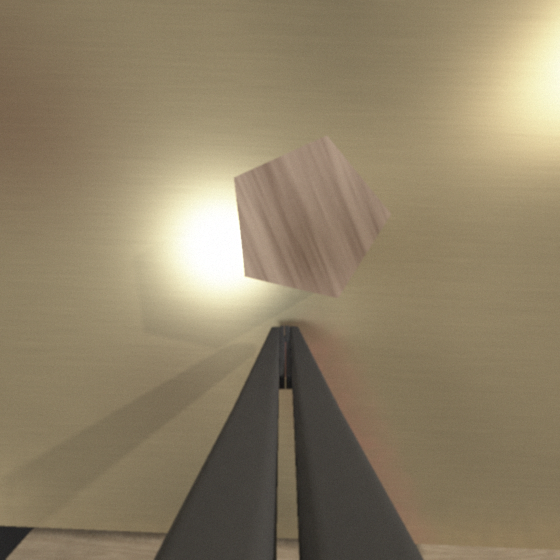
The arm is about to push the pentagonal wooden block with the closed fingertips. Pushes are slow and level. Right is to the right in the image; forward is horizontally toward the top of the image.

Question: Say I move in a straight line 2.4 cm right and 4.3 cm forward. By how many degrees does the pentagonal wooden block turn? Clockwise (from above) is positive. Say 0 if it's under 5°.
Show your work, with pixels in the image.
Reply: The push goes from (284, 331) to (336, 241).
In the image, it goes mostly up.
The center of mass is at (303, 225).
The push's line passes right of the center of mass.
Pushing up, right of the center of mass, turns it counterclockwise.
Answer: -32
